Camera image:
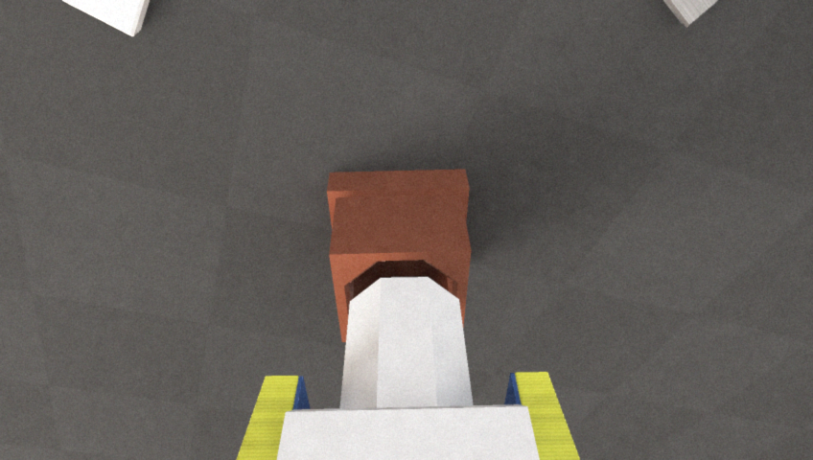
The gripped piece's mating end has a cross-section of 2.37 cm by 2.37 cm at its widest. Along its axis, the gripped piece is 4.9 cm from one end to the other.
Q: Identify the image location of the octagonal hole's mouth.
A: (401, 299)
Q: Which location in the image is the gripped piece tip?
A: (404, 315)
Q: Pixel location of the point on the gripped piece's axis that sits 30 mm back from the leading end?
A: (407, 443)
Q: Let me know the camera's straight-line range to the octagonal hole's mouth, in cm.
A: 12.2 cm
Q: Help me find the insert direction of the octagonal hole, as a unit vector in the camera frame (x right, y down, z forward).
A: [-0.04, -0.66, 0.75]
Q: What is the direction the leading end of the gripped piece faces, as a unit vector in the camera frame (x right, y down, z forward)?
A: [-0.02, -0.63, 0.78]
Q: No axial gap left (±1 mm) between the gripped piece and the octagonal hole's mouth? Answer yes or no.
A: No
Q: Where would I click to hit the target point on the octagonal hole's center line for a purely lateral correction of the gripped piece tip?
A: (402, 323)
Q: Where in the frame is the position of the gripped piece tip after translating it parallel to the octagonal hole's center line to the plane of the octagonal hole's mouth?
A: (403, 292)
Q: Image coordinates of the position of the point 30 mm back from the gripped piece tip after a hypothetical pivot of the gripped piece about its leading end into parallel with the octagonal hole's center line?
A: (409, 446)
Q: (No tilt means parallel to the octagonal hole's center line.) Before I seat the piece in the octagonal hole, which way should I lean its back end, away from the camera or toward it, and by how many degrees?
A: Away from the camera, by 2 degrees.
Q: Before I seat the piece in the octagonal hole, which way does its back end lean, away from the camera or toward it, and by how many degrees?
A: Toward the camera, by 2 degrees.
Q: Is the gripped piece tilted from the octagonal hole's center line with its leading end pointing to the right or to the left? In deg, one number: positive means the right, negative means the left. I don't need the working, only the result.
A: 1
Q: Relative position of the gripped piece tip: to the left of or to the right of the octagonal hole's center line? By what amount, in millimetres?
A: Right, 0.6 mm
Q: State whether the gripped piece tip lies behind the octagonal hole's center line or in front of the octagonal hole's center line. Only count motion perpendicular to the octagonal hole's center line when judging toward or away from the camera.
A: In front
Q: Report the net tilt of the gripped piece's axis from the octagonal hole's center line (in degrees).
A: 2 degrees
